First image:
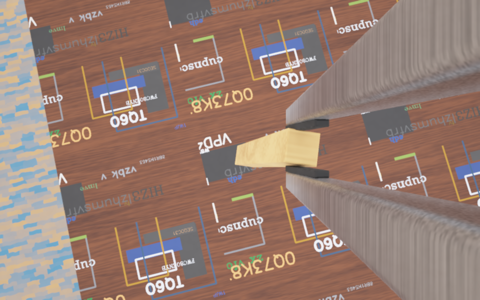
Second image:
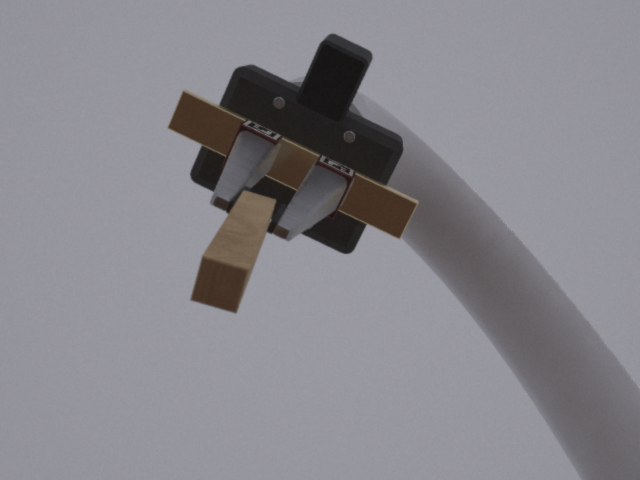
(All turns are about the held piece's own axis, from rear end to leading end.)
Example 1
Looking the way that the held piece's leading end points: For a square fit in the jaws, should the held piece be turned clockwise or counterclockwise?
Counterclockwise

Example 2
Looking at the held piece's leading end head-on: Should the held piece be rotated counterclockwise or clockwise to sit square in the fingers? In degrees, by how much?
Clockwise, 8.6°

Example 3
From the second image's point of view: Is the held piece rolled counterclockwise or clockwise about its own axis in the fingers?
Counterclockwise
